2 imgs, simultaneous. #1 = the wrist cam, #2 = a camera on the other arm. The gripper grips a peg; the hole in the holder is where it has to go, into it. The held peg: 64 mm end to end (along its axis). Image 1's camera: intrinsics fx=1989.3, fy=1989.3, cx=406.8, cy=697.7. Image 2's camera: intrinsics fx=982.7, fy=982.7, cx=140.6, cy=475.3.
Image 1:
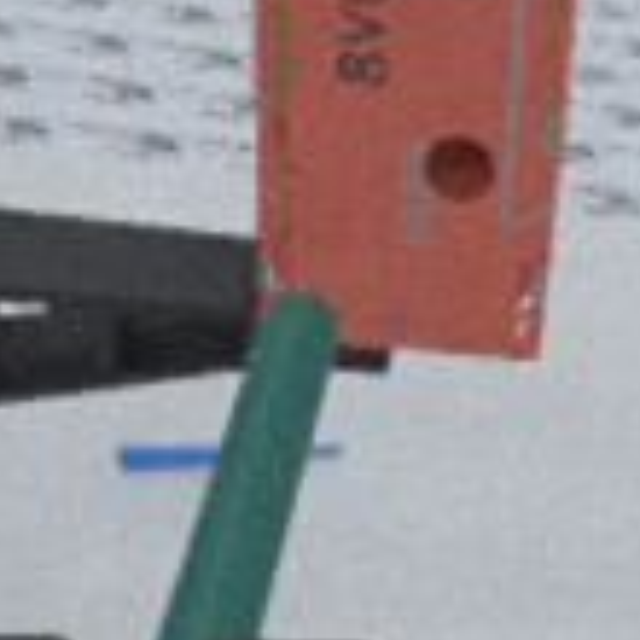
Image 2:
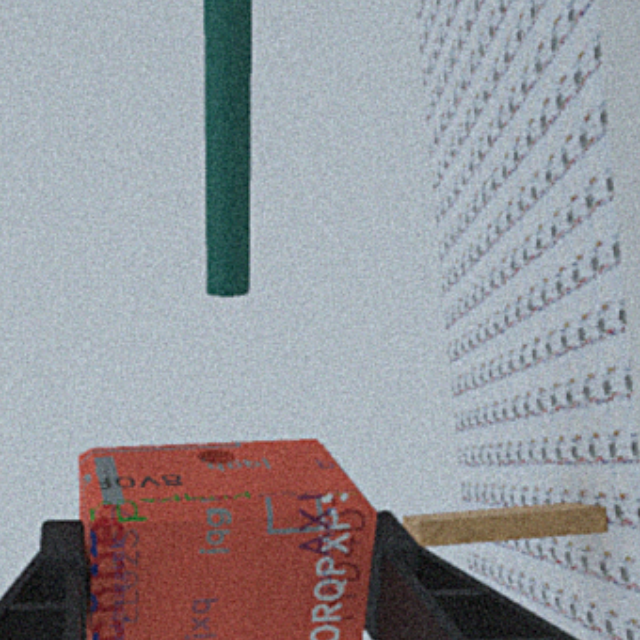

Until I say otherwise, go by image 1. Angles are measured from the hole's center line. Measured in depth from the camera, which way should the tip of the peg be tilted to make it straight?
Toward the camera

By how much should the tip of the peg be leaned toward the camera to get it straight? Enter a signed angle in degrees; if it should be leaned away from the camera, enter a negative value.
2°

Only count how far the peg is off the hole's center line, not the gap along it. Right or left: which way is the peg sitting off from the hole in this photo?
left

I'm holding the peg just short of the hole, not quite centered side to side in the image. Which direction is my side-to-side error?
Leftward.
